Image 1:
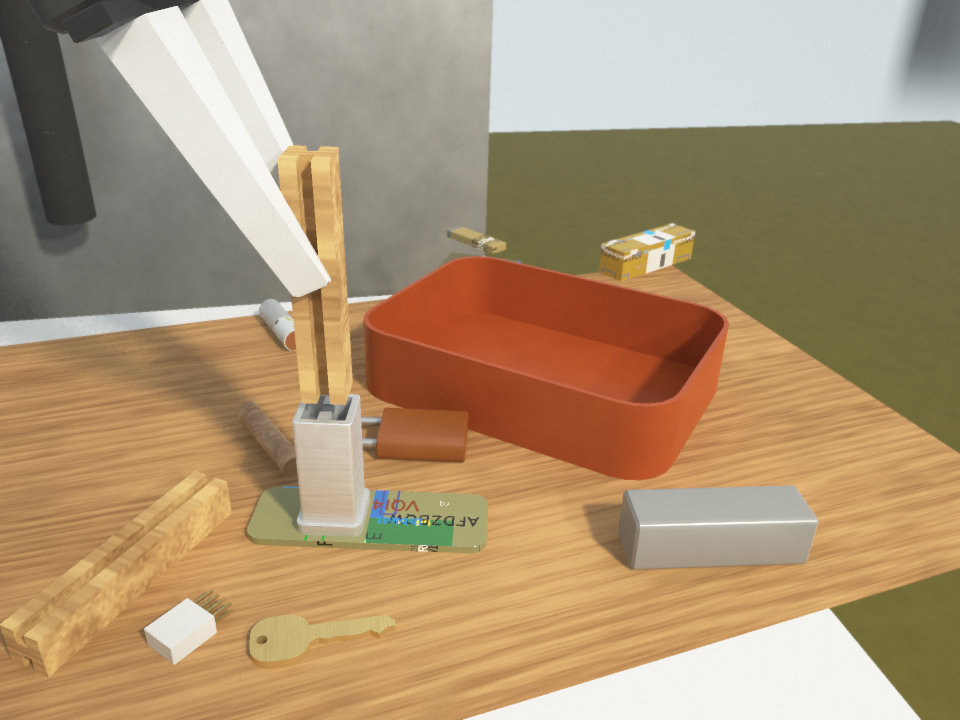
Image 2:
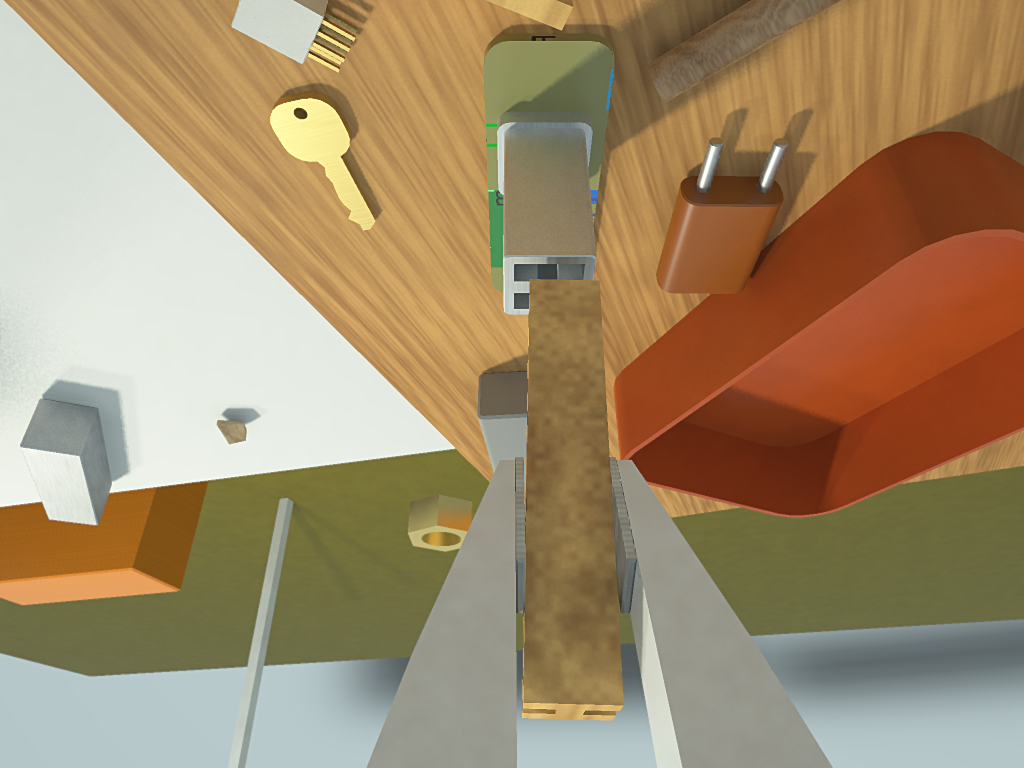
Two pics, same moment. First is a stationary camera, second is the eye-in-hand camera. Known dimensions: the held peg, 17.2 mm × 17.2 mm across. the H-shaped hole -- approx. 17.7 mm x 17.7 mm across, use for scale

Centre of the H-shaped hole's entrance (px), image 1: x=327, y=407
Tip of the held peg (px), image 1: x=327, y=392
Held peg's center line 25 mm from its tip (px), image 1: x=323, y=337
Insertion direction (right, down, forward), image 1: [-0.03, 0.88, 0.47]
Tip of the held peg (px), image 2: x=562, y=302
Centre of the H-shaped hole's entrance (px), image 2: x=548, y=287
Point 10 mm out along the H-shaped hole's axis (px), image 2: x=549, y=317
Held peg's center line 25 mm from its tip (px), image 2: x=564, y=383
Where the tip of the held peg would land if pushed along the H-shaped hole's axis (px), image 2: x=561, y=287
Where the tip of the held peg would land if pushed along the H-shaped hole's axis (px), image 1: x=328, y=403
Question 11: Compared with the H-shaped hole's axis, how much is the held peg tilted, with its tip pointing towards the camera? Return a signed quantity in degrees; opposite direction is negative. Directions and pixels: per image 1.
-1.4
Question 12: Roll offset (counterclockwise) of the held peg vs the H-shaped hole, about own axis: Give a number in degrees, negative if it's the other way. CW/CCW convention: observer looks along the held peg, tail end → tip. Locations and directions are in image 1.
0.0
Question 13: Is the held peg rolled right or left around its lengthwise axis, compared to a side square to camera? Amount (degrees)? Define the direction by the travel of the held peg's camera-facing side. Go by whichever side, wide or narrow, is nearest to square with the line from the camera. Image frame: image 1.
13.2 deg left
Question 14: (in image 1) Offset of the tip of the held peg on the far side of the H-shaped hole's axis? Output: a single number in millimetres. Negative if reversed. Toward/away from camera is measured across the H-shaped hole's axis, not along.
3
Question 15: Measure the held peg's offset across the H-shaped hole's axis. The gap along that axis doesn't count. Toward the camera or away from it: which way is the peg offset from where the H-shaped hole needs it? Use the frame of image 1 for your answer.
Away
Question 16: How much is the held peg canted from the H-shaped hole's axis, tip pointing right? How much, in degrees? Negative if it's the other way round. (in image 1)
0.5
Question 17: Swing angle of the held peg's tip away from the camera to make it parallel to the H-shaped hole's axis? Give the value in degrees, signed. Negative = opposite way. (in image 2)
-0.3
